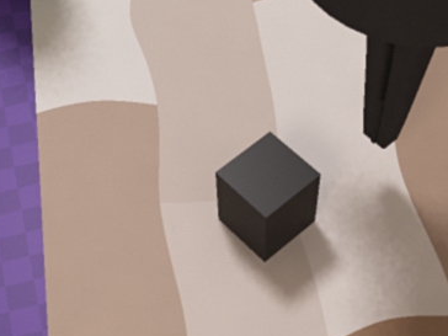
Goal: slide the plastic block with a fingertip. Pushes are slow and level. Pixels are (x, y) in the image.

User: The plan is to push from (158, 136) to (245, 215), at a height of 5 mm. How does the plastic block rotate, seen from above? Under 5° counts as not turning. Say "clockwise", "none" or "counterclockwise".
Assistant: counterclockwise
